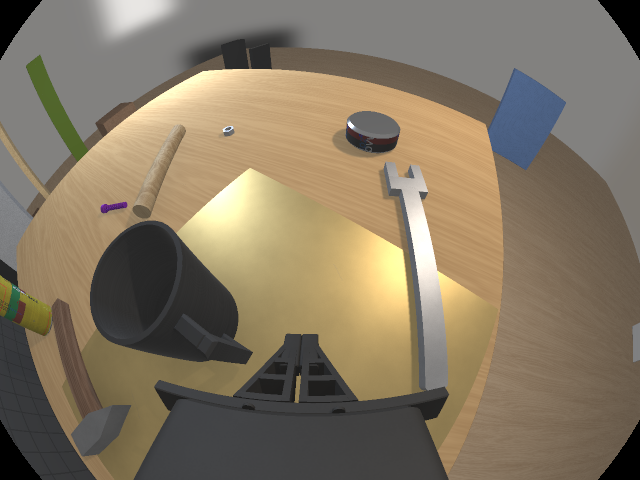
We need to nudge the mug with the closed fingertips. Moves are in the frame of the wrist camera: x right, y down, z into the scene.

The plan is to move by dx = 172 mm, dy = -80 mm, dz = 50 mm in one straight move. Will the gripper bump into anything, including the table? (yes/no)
no

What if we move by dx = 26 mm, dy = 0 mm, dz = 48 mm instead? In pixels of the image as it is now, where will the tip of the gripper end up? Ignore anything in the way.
(339, 314)

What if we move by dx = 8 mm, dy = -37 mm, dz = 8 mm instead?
(316, 277)

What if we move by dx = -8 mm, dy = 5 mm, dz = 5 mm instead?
(291, 342)

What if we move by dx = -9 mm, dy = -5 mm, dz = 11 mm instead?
(289, 324)
